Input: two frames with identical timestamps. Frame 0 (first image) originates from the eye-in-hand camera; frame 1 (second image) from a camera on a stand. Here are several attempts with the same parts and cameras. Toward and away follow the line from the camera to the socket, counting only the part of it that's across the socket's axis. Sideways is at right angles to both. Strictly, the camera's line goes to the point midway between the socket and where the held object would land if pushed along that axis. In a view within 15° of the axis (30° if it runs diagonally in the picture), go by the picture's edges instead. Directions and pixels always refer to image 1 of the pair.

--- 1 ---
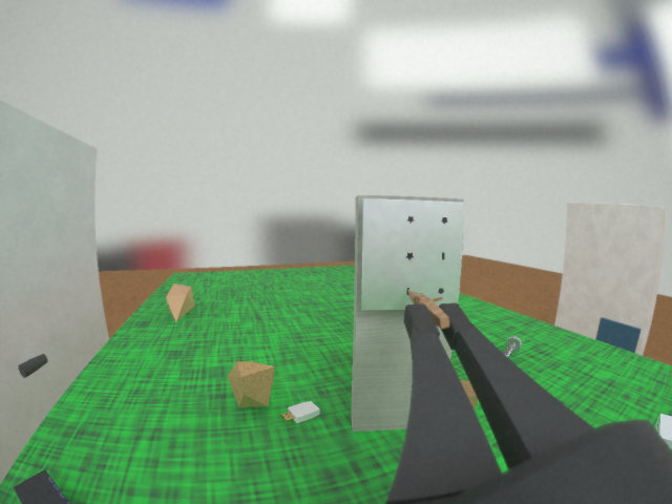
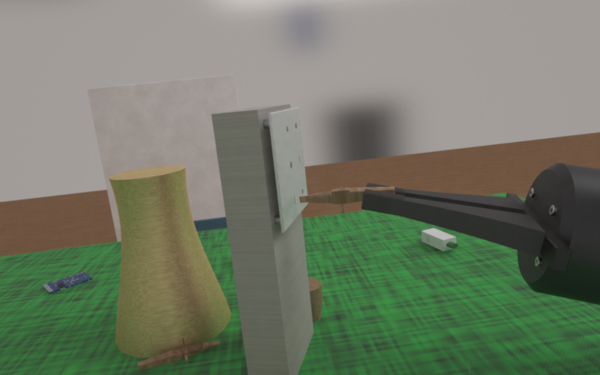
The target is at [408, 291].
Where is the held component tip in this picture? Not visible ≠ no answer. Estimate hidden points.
[409, 293]
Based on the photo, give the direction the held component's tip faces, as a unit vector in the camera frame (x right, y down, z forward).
[-0.02, -0.08, 1.00]

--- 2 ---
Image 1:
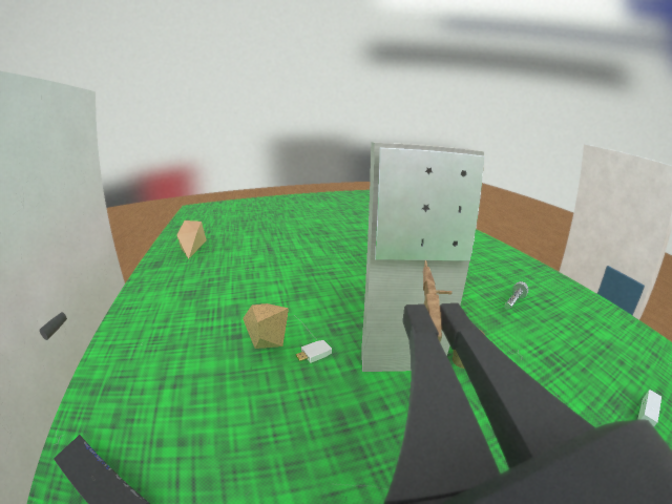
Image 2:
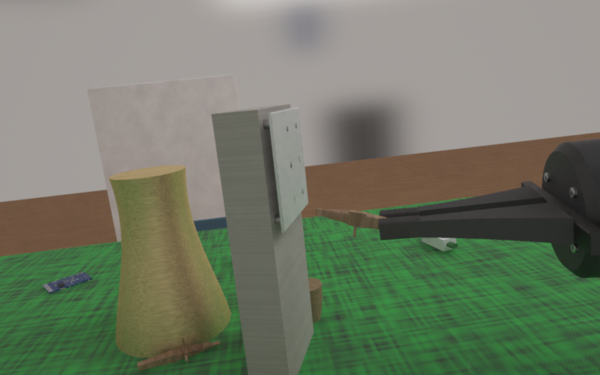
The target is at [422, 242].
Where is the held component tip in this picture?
[425, 263]
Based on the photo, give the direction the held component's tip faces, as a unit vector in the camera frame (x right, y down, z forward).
[0.15, -0.53, 0.83]

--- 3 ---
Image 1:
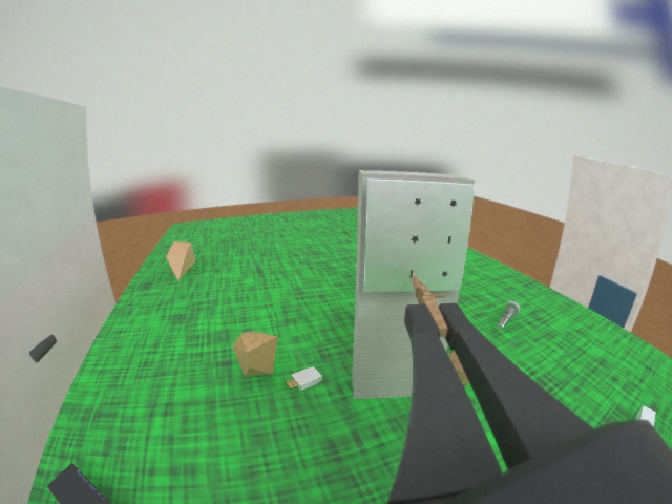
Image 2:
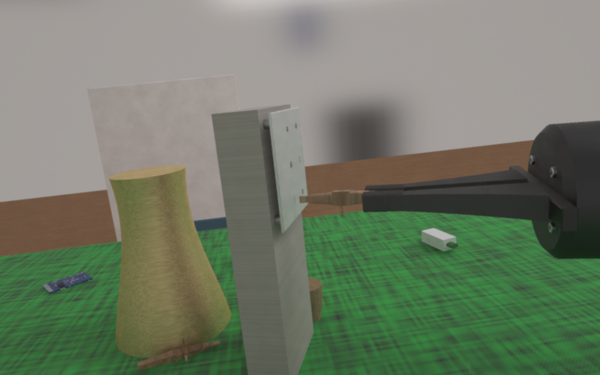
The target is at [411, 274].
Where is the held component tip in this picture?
[412, 276]
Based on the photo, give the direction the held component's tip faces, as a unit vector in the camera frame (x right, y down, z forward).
[0.01, -0.34, 0.94]

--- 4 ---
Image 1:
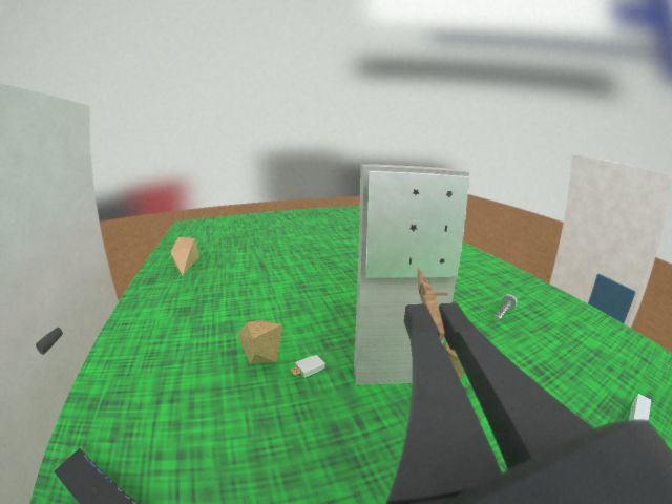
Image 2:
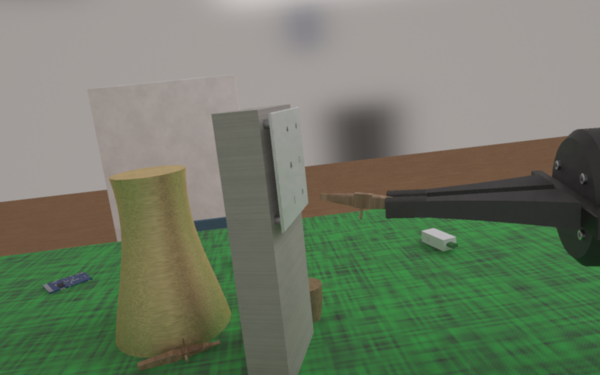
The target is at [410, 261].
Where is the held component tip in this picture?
[418, 269]
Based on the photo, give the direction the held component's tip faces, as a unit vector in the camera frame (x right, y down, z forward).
[0.08, -0.44, 0.89]

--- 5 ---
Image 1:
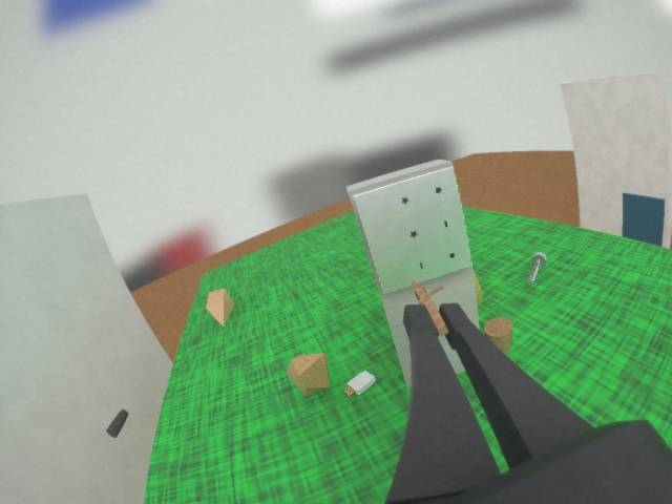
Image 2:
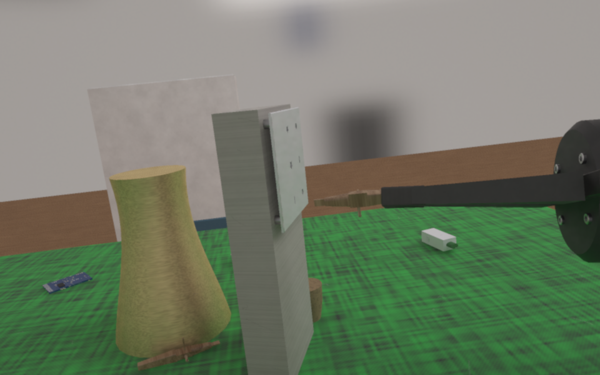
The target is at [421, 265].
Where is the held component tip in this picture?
[412, 279]
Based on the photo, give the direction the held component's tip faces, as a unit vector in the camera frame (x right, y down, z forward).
[0.01, -0.29, 0.96]

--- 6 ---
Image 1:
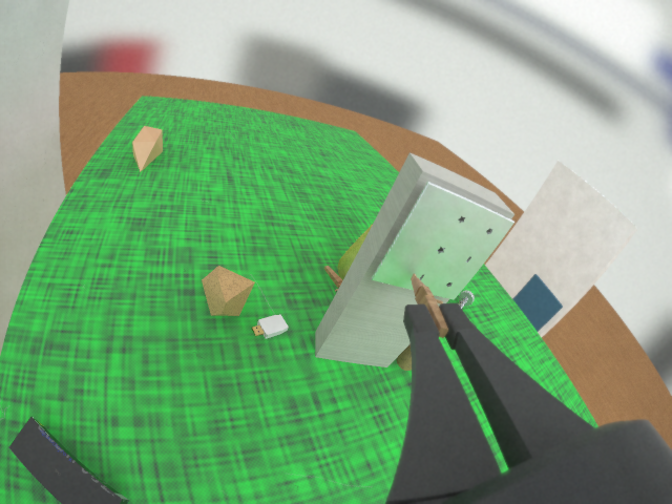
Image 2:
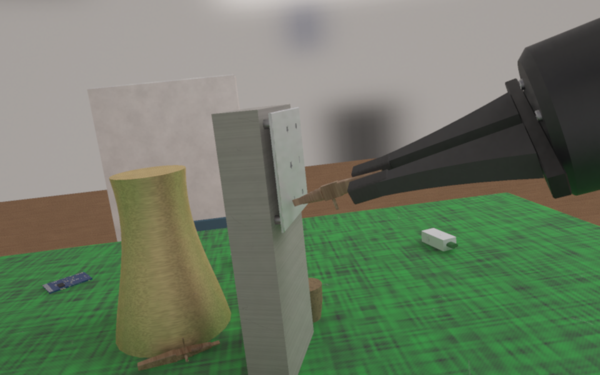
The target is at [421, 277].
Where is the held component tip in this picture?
[412, 276]
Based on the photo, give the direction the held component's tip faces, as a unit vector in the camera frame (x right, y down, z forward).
[0.01, -0.34, 0.94]
